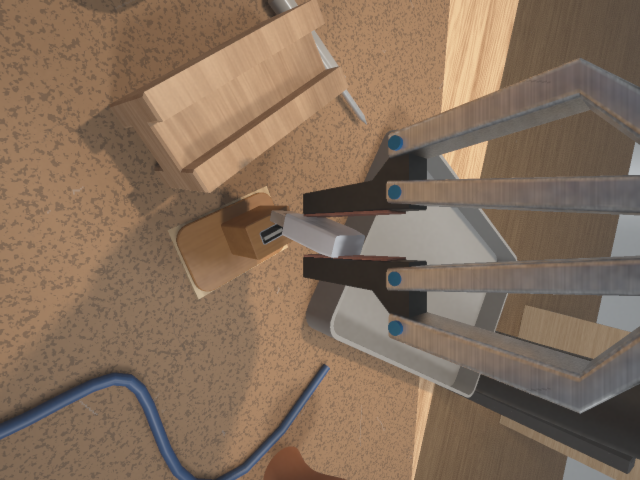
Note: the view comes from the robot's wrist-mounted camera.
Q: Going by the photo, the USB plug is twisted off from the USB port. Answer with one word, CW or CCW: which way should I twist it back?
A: CCW
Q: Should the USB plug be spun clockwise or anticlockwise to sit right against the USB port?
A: anticlockwise
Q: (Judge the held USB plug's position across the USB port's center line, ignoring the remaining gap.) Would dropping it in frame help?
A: Yes
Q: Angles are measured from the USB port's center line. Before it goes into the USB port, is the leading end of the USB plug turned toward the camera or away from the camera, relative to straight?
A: toward
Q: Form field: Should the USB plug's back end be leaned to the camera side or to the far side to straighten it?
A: The back end should be leaned 7.1° to the camera side.
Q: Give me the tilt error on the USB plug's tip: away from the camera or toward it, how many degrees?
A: Toward the camera, 7.1°
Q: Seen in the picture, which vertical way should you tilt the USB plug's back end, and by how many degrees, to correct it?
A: Up, 14.6°
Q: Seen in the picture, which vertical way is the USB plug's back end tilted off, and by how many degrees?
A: Down, 14.6°
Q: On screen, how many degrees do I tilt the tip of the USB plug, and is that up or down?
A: 14.6°, down
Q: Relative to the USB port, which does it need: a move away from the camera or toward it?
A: toward
